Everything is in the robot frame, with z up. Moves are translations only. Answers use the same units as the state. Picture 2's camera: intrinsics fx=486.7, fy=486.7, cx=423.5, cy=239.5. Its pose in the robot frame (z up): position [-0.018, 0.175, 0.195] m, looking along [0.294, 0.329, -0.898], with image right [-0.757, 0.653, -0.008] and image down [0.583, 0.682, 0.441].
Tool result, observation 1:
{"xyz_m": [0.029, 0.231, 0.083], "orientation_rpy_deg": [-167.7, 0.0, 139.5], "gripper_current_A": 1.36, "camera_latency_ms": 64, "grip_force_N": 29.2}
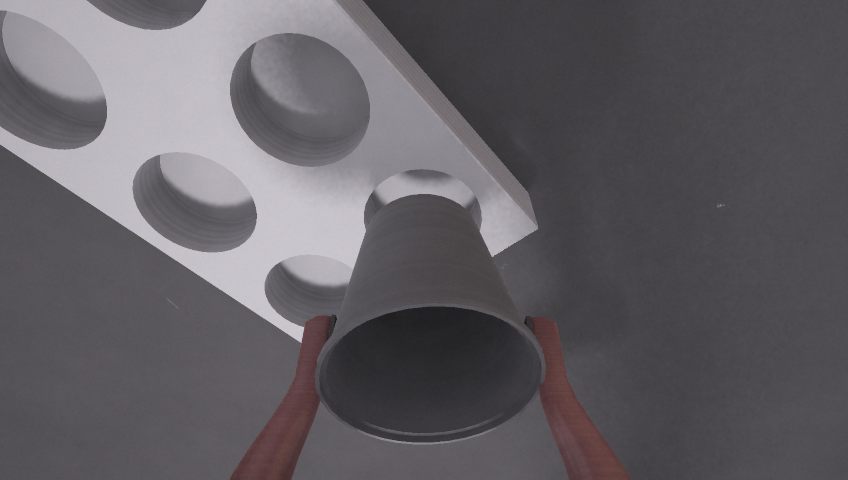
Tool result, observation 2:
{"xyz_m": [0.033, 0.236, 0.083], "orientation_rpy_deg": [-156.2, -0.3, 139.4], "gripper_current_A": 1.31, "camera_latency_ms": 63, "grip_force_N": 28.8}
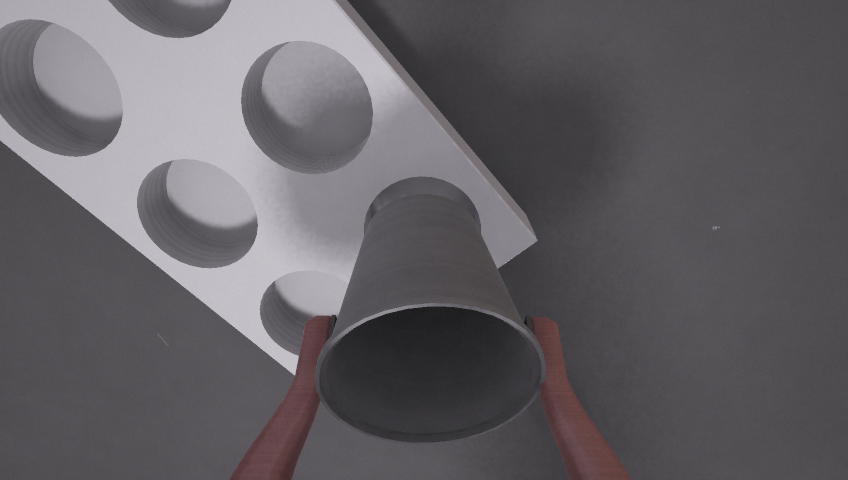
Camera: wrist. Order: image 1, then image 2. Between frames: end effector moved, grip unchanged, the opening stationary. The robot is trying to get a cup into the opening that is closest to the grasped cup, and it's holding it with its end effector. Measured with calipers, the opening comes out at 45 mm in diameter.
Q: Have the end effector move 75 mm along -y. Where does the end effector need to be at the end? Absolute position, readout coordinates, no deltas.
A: [0.033, 0.161, 0.083]
